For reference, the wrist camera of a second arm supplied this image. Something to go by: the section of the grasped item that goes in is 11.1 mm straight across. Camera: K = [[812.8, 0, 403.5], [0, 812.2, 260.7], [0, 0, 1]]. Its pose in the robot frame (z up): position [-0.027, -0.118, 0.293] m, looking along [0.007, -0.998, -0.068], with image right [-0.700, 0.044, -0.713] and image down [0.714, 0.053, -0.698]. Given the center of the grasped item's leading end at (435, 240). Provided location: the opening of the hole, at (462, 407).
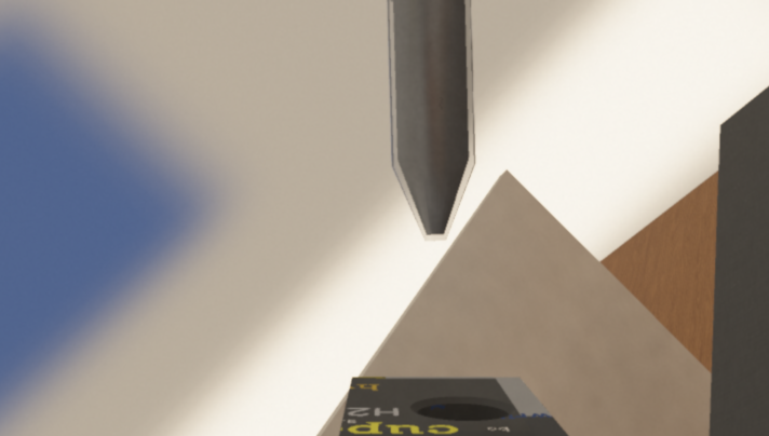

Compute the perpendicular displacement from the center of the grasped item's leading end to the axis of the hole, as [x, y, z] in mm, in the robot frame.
[-2.4, 3.7, -2.4]
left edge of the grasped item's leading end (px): (425, 241)
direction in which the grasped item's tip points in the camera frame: [0.03, 1.00, 0.03]
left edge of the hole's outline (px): (416, 407)
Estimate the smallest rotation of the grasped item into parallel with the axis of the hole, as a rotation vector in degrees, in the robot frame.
[-1, -2, -1]
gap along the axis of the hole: 21.4 mm
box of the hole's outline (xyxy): [416, 397, 509, 419]
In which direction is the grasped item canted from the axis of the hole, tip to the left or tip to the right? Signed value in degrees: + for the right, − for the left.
2
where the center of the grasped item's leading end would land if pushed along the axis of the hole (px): (434, 401)
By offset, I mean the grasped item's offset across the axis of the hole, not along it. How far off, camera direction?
3.3 mm too far from the camera.
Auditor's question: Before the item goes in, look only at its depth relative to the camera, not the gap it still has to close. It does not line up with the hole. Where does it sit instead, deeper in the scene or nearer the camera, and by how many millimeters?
Deeper in the scene, 3.3 mm
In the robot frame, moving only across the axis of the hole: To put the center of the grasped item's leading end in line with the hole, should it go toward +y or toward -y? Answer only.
+y
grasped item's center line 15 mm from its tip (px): (432, 126)
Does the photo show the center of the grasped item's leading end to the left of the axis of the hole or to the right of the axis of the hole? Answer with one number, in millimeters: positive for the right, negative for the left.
-3.7
